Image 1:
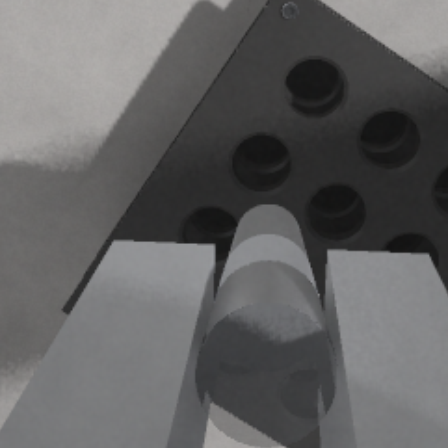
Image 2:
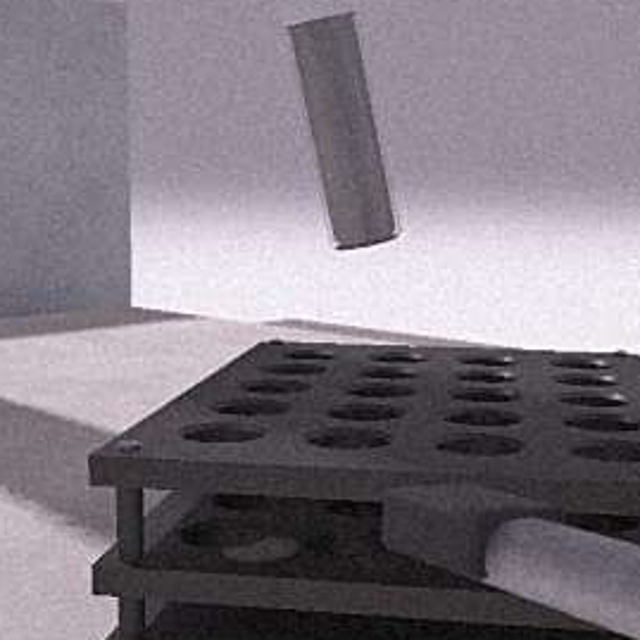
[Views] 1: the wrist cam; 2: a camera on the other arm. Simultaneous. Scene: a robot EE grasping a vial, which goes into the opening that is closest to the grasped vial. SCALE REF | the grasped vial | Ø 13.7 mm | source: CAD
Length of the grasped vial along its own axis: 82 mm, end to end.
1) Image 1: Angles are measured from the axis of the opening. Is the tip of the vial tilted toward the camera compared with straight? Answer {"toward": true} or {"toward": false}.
{"toward": false}
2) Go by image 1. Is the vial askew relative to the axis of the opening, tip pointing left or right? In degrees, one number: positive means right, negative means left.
0
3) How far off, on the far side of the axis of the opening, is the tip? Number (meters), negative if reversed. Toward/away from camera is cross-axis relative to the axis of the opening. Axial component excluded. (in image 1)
0.0044
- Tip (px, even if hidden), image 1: (268, 235)
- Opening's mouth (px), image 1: (261, 164)
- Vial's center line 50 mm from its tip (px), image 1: (267, 293)
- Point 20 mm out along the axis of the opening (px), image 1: (258, 189)
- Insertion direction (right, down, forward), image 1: [0.00, -0.18, 0.98]
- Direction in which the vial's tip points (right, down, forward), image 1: [-0.02, 0.05, 1.00]
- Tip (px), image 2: (366, 242)
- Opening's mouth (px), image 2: (348, 437)
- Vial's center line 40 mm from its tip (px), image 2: (322, 25)
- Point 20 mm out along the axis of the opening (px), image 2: (349, 333)
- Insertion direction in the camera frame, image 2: [-0.01, 0.99, 0.16]
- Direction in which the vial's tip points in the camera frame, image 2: [0.21, 0.95, 0.23]
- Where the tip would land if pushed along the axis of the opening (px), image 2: (364, 433)
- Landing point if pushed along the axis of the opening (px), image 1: (271, 181)
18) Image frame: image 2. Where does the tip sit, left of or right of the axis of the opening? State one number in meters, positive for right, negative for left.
0.0030
